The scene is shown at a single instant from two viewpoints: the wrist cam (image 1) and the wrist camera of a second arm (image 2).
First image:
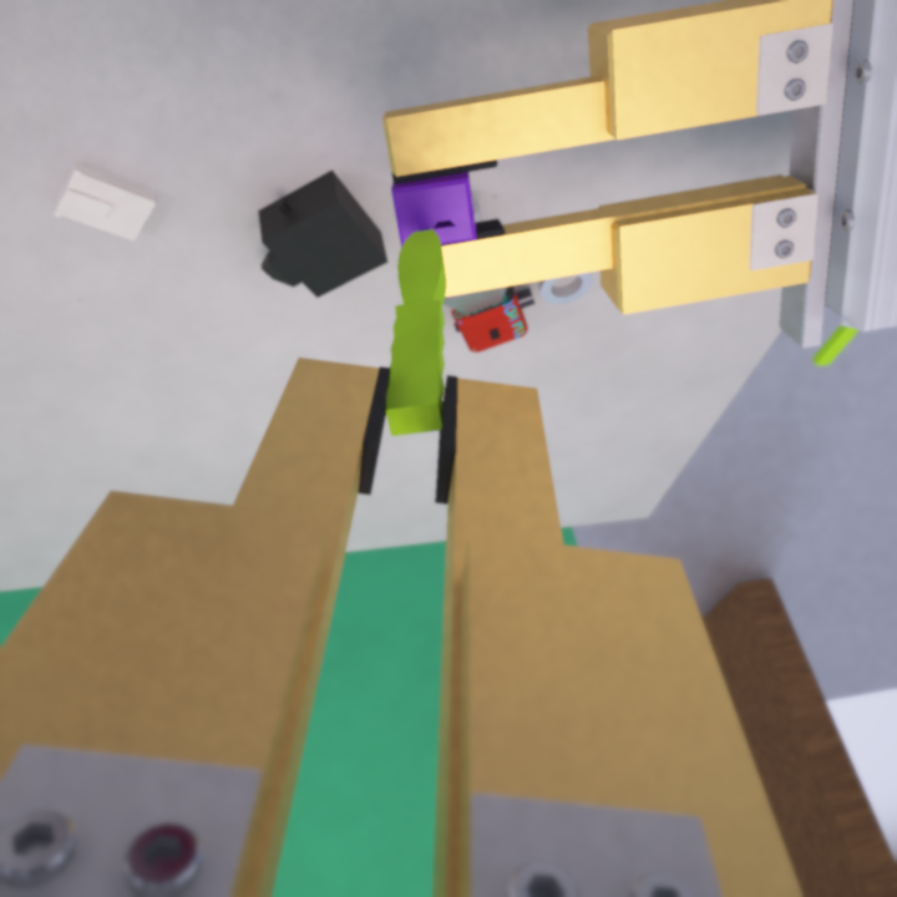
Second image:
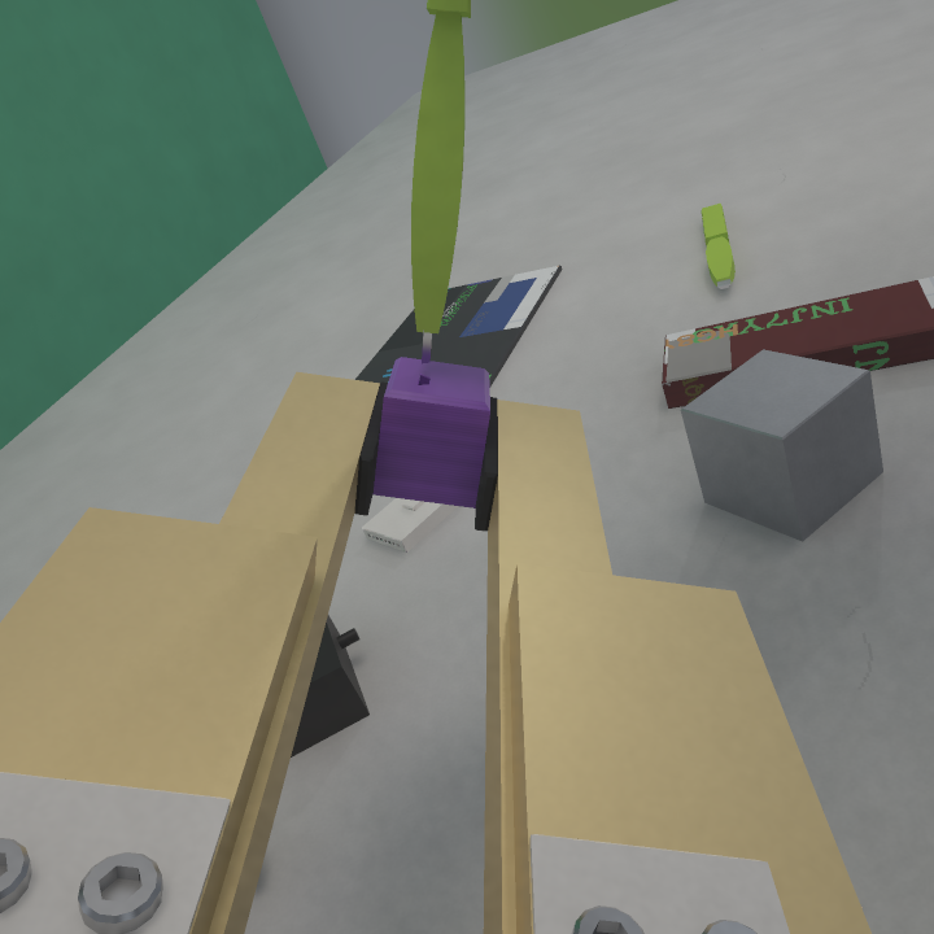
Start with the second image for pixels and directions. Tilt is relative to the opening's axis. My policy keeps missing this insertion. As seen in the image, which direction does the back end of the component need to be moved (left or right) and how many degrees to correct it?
Right, 3 degrees
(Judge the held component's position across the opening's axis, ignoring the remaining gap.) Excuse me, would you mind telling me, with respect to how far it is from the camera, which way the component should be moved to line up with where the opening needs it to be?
Nearer the camera
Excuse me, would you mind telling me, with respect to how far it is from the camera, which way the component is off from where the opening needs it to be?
Too far from the camera
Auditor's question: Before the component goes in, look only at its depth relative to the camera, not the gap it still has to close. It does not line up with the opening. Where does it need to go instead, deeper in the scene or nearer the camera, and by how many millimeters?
Nearer the camera, 4.7 mm
